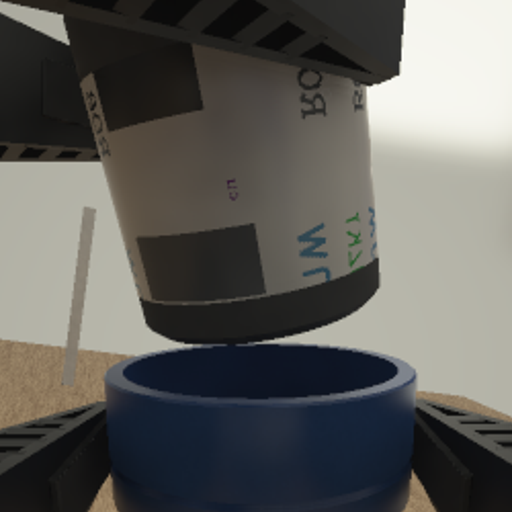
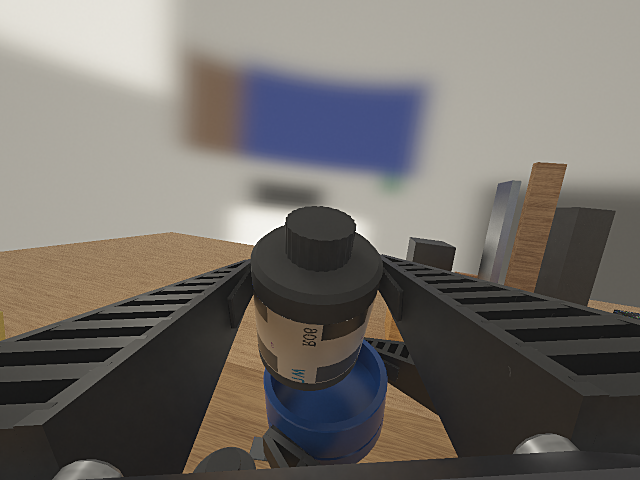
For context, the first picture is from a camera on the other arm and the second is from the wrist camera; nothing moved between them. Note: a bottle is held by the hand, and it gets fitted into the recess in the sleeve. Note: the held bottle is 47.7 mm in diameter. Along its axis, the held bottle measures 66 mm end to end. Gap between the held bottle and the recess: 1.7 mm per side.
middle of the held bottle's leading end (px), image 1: (262, 304)
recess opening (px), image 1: (260, 364)
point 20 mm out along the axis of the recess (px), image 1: (260, 257)
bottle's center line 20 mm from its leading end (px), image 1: (245, 204)
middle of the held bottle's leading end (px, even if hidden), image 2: (309, 340)
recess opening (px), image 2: (325, 366)
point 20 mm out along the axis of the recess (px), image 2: (325, 332)
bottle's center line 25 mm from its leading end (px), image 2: (312, 304)
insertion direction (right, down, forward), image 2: [0.00, 0.95, 0.32]
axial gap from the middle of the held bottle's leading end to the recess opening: 0.0107 m
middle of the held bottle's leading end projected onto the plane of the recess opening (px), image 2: (309, 357)
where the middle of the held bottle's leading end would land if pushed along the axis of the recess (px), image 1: (263, 355)
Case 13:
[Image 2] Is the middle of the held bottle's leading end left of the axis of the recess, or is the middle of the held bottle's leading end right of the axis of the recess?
left
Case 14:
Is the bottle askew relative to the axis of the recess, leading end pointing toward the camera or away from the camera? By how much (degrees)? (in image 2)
14° away
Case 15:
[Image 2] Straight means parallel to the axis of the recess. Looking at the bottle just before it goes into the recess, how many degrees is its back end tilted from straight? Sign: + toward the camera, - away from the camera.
+14°
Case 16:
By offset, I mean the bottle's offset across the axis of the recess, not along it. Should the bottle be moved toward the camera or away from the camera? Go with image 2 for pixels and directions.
toward the camera
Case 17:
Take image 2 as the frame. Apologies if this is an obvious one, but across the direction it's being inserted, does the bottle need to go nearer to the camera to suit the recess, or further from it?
nearer
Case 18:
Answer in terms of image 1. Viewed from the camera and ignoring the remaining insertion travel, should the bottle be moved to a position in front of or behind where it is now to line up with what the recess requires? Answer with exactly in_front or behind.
in_front
